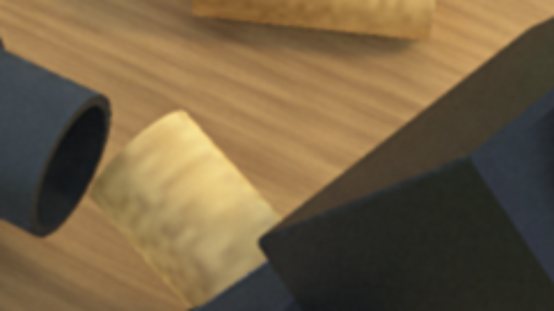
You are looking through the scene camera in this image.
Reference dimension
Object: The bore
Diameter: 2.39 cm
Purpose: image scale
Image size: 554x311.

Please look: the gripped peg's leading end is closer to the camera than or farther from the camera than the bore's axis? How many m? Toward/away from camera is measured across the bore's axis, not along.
0.018 m farther

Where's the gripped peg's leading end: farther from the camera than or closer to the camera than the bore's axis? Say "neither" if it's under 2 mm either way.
farther

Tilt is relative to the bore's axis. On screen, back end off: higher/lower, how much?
Lower, 22°

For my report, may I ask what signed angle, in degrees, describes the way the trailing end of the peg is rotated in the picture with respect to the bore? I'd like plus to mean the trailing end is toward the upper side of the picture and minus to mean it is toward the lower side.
-22°

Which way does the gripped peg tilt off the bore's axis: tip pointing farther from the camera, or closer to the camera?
closer

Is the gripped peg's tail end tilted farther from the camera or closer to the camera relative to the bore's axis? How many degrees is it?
4° farther

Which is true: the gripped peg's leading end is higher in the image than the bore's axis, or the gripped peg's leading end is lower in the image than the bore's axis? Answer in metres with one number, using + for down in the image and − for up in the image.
-0.007

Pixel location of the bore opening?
[71, 166]

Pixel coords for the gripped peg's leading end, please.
[137, 155]

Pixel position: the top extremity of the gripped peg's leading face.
[183, 111]

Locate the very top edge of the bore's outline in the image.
[99, 106]

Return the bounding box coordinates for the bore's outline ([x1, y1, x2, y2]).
[36, 105, 105, 227]

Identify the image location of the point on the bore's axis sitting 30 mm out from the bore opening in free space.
[218, 235]

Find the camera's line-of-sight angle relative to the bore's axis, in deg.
71

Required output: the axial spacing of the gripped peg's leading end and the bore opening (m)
0.005

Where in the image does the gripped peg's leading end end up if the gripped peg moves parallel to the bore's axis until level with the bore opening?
[115, 145]
